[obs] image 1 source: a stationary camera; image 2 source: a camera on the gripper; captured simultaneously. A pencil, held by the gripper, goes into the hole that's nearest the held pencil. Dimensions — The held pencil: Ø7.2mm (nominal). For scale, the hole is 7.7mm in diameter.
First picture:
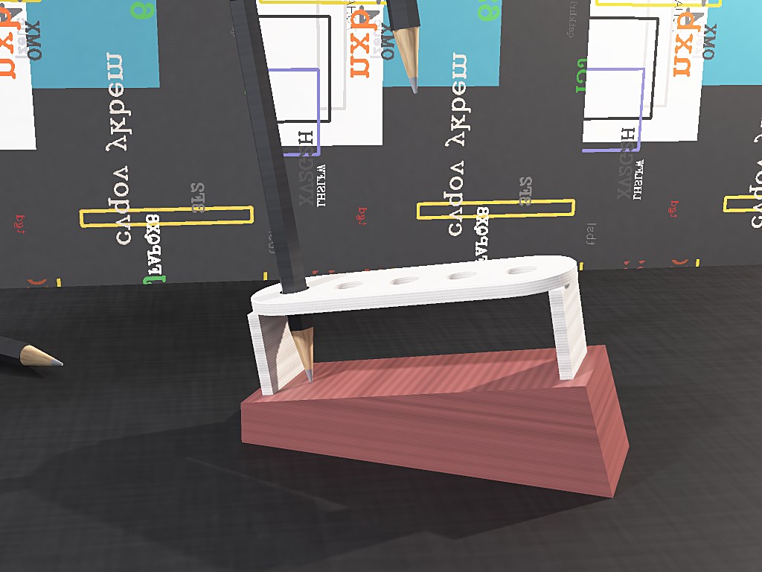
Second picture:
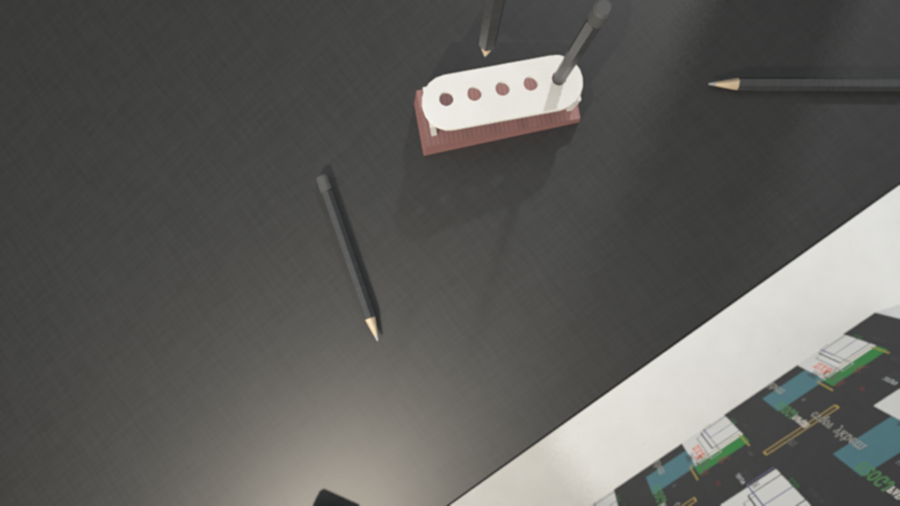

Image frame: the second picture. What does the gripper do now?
Move the pencil 0.2 cm left and 0.4 cm closer to the camera. Then push it straight in.
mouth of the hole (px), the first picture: (460,275)
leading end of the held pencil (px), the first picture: (415,93)
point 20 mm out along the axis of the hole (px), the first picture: (448,194)
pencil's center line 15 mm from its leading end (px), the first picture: (405,27)
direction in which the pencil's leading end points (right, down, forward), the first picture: [0.16, 0.97, 0.20]
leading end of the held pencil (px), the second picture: (485,55)
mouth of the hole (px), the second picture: (474,93)
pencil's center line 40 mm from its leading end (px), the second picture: (492,17)
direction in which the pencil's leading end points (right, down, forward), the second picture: [0.00, 0.00, 1.00]
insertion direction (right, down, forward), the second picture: [0.00, 0.00, 1.00]
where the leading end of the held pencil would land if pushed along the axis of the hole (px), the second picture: (479,86)
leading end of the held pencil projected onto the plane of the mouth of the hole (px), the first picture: (444,280)
